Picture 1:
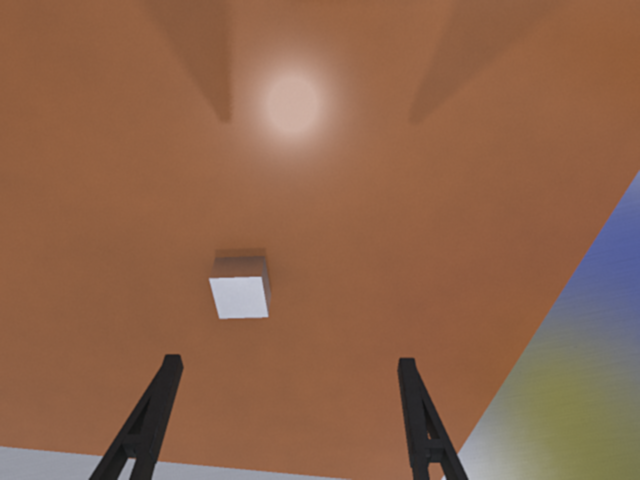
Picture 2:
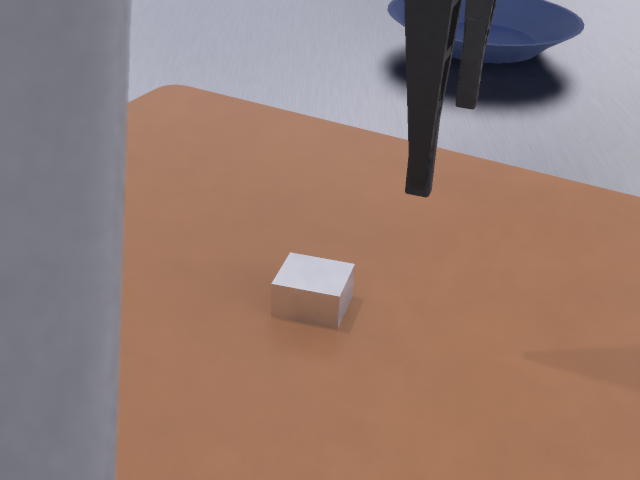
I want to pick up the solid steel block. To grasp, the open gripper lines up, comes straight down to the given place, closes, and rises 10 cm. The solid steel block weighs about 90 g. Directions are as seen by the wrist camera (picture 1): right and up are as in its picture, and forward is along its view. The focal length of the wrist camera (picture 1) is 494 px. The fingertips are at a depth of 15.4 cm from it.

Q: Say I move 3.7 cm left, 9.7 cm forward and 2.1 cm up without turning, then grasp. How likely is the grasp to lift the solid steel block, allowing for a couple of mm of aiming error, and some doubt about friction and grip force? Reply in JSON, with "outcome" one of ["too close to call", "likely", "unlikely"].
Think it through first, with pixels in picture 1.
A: Open fingertips: (162, 273) and (294, 274)
Their height above the table: 0.7 cm
Way in: clear.
The fingers overlap it by 0.9 cm from their tips.
Width at the pads: 2.5 cm
Once gripped, the pads press on it about 5° from head-on.
Weight: about 90 g
Center of mass: (241, 287), 0.9 cm horizontally from the middle of where it's gripped
The pads can hold that.
Answer: {"outcome": "likely"}
